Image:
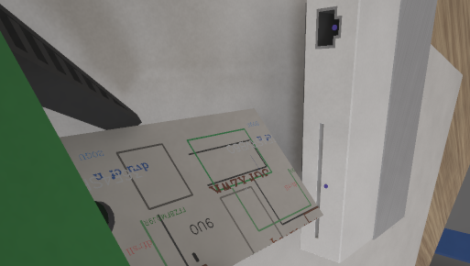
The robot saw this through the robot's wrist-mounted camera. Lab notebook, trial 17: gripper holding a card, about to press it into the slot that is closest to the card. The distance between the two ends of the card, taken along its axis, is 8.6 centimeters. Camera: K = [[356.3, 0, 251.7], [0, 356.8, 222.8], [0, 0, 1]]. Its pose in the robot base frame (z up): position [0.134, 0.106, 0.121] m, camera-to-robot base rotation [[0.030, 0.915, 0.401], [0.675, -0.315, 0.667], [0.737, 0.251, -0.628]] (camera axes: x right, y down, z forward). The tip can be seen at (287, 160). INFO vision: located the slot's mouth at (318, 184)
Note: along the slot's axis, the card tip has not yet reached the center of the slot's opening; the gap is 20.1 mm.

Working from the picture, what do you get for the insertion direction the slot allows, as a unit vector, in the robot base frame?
[0.00, 1.00, 0.00]

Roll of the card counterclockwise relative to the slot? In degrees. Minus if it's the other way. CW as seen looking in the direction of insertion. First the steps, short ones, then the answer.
Across its tip, its midline runs from (255, 111) to (321, 212)
Matched to the slot, that would run from (288, 95) to (287, 217)
So it's rolled about 43° counterclockwise
Answer: 43

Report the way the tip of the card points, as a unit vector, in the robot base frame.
[0.00, 1.00, 0.00]

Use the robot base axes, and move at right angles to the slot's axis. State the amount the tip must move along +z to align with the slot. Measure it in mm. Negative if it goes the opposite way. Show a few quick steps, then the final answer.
Move down in the image ≈ 14.5 mm, along [0.89, 0.00, 0.45]
Move farther from the camera ≈ 4.1 mm, along [0.45, 0.00, -0.89]
z: 14.5 × 0.45 + 4.1 × -0.89 = 2.9 mm
Answer: 2.9

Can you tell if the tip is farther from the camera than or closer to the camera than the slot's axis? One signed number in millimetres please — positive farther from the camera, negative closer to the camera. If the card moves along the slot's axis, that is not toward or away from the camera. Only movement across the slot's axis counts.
-4.1

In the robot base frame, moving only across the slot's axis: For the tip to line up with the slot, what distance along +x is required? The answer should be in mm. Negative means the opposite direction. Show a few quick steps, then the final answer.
Move down in the image ≈ 14.5 mm, along [0.89, 0.00, 0.45]
Move farther from the camera ≈ 4.1 mm, along [0.45, 0.00, -0.89]
x: 14.5 × 0.89 + 4.1 × 0.45 = 14.8 mm
Answer: 14.8

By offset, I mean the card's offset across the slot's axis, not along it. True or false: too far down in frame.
False
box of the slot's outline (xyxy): [314, 124, 323, 237]
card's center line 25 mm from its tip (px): (246, 174)
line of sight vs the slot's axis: 36 deg
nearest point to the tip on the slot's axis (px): (292, 195)
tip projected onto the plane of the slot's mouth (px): (314, 152)
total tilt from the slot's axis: 0 deg
